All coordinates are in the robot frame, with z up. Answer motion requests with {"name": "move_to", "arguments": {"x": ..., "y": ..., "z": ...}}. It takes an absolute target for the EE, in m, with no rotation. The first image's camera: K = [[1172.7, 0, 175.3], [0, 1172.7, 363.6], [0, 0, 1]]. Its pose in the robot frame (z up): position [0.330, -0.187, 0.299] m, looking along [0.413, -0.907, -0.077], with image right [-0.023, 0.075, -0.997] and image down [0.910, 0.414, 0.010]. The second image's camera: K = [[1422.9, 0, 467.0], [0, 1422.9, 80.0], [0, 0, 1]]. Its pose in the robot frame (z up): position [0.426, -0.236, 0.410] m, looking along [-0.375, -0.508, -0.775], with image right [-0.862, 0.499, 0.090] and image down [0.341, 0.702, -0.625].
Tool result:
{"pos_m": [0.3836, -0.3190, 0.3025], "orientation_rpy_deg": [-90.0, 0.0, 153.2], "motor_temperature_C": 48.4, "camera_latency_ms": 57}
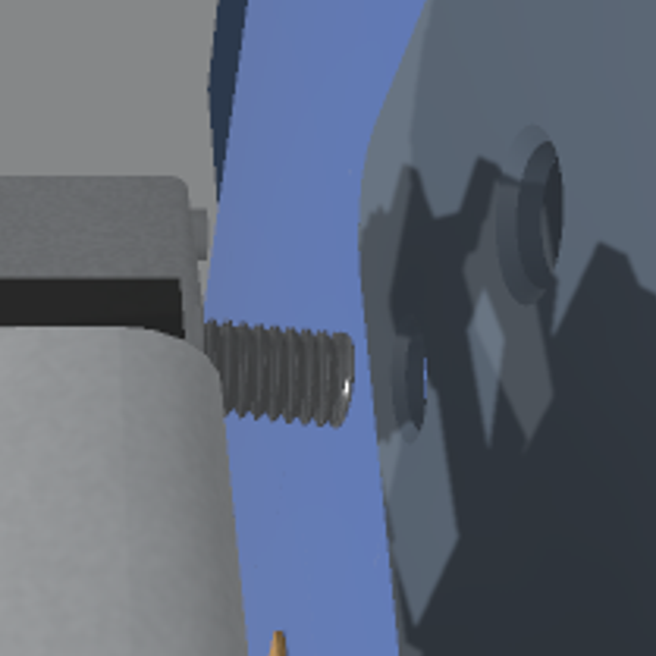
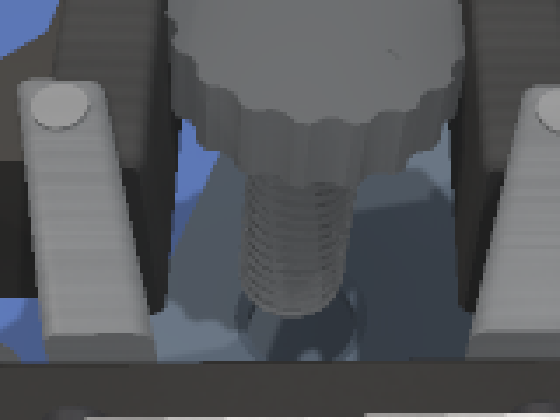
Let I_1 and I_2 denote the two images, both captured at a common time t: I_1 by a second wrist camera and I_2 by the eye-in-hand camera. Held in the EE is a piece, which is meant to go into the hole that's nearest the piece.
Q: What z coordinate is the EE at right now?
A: 0.3025
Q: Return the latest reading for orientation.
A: [-90.0, 0.0, 153.2]
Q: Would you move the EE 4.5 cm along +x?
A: {"name": "move_to", "arguments": {"x": 0.4286, "y": -0.3190, "z": 0.3025}}
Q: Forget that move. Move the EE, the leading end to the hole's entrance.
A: {"name": "move_to", "arguments": {"x": 0.3828, "y": -0.3178, "z": 0.2950}}
